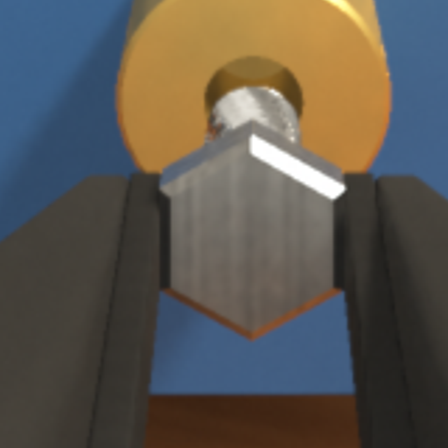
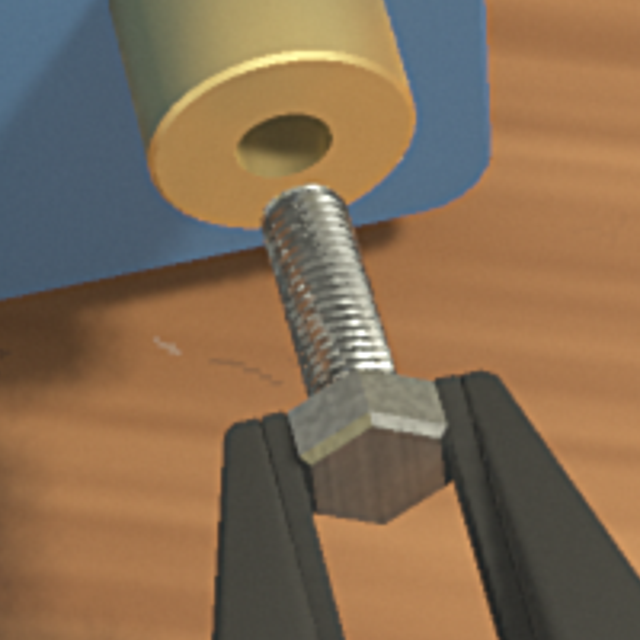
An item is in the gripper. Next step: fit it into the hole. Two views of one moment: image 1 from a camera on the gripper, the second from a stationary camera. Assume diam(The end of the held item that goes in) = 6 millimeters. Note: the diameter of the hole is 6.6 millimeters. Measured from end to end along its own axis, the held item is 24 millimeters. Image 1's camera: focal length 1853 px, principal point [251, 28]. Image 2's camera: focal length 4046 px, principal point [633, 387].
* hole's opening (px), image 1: [253, 103]
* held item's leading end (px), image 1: [253, 130]
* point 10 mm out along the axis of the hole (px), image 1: [253, 161]
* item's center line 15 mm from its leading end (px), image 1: [252, 195]
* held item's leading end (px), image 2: [303, 214]
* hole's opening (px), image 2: [284, 145]
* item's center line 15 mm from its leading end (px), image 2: [349, 375]
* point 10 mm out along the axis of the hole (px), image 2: [315, 261]
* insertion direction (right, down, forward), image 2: [-0.26, -0.80, 0.55]
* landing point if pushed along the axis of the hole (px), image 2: [283, 139]
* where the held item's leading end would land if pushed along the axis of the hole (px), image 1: [252, 93]
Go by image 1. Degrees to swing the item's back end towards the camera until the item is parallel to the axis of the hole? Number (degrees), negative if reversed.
-8
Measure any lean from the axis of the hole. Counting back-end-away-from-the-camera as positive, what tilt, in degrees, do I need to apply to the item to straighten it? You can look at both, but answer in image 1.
8 degrees
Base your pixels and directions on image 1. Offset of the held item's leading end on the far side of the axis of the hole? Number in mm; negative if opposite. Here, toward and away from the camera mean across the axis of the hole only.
-1
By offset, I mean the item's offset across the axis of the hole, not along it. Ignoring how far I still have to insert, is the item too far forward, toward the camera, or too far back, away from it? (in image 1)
It's too far forward.
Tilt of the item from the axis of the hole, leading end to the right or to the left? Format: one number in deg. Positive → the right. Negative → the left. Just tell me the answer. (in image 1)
0
